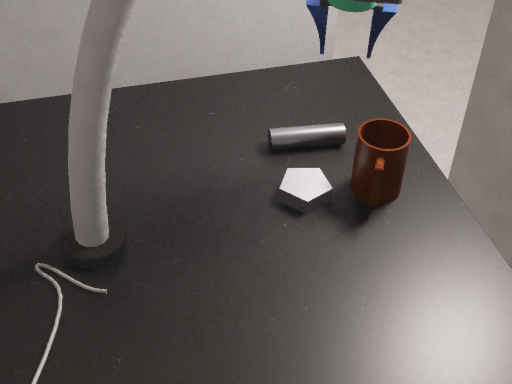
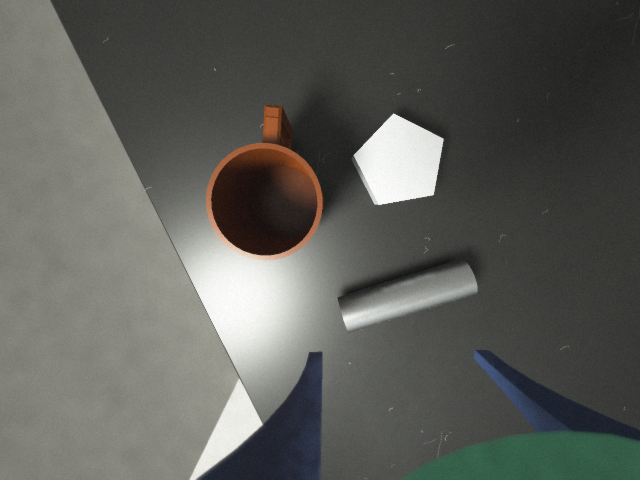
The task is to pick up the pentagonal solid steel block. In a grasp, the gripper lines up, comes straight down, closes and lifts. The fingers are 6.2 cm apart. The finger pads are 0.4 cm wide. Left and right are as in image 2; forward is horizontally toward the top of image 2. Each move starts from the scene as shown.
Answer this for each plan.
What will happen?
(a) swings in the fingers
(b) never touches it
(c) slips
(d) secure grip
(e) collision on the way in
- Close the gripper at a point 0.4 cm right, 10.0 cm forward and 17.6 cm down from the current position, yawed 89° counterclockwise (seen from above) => c
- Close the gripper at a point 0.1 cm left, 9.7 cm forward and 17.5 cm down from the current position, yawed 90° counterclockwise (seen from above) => c
